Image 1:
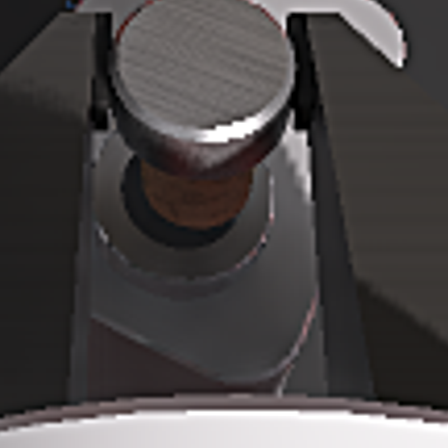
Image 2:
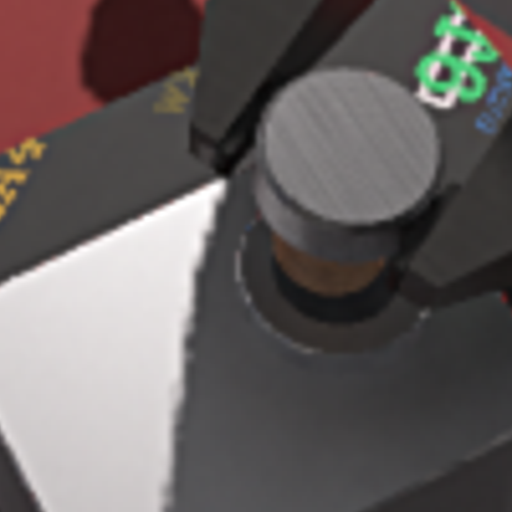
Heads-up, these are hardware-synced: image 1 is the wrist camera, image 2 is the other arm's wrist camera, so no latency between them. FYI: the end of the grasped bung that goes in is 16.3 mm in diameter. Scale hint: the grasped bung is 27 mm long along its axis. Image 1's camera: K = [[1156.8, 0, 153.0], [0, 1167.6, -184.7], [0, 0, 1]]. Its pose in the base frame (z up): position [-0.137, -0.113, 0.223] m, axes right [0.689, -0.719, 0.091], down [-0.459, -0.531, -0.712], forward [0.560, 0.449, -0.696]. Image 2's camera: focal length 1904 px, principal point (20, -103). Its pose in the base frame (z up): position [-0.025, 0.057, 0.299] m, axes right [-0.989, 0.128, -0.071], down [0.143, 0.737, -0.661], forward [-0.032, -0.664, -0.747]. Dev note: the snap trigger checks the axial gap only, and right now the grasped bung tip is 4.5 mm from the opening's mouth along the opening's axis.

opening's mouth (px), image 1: (181, 189)
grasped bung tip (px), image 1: (197, 177)
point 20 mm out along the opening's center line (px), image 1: (198, 112)
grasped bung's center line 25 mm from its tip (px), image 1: (202, 64)
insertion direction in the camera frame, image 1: [-0.09, 0.71, 0.70]
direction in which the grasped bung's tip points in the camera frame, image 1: [0.00, 0.75, 0.66]
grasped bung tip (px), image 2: (329, 241)
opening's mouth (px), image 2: (336, 267)
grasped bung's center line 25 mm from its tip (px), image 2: (349, 151)
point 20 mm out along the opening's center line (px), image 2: (344, 185)
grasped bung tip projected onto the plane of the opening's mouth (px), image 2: (328, 259)
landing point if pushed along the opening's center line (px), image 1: (193, 193)
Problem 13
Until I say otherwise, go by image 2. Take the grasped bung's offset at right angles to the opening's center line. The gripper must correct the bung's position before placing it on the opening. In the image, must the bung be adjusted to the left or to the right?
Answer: To the right
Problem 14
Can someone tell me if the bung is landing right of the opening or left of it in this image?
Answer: It's landing left of it.
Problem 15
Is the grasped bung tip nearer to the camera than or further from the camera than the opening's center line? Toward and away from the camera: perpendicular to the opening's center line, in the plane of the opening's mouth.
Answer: further
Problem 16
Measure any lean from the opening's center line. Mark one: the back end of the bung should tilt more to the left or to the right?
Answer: left
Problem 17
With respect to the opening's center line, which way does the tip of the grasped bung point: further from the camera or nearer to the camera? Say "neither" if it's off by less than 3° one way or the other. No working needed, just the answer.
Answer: further
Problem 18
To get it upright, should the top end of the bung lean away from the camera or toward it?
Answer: away
